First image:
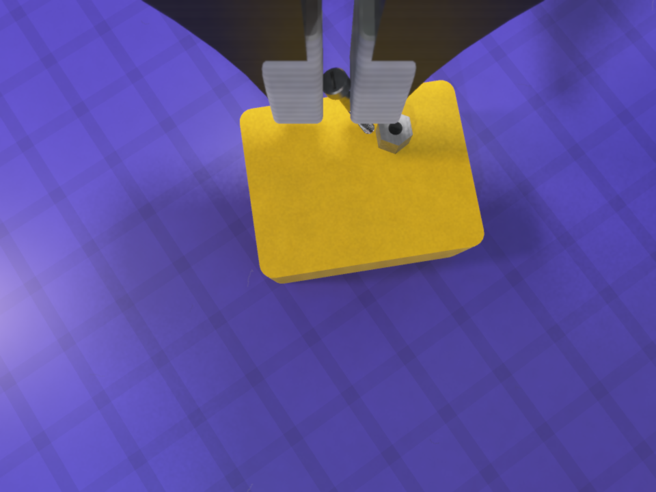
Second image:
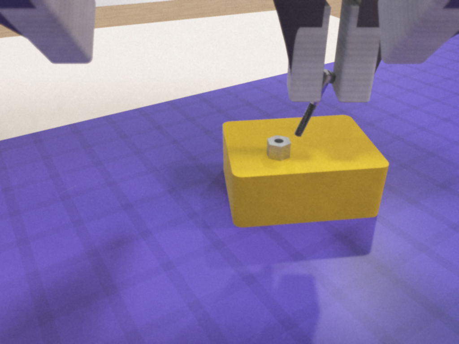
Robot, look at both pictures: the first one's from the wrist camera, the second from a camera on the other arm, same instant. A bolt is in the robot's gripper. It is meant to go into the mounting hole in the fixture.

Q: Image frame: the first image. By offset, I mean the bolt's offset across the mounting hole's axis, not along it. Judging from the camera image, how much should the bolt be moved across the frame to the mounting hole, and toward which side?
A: 6 mm toward the right

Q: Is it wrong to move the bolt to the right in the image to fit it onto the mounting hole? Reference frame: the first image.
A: No

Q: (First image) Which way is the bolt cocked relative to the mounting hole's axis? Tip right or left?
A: right

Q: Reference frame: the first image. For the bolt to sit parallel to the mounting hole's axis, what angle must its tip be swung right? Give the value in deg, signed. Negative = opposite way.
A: -20.0

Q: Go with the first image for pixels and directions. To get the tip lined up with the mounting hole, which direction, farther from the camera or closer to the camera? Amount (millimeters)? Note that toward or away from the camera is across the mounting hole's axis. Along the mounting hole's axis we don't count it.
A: farther, 3 mm

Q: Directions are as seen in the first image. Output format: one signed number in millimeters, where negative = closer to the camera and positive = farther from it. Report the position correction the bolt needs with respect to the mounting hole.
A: 3

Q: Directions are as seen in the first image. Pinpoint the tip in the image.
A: (369, 128)

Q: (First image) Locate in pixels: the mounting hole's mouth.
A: (395, 128)

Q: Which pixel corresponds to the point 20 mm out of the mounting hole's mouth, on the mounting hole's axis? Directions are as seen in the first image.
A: (408, 91)

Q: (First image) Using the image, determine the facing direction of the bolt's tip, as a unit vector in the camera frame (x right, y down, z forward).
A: [0.35, 0.14, 0.92]

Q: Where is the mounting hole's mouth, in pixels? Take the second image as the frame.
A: (278, 140)

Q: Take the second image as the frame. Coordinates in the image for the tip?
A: (297, 134)

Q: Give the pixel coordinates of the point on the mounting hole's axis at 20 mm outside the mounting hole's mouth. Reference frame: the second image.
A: (281, 90)

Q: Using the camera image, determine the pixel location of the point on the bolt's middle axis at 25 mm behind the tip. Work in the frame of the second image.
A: (328, 74)

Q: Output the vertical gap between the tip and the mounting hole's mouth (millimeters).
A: 2 mm

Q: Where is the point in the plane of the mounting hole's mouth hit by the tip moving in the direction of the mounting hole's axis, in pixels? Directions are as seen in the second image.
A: (297, 139)

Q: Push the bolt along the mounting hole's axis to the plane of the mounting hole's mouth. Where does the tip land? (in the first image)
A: (368, 131)
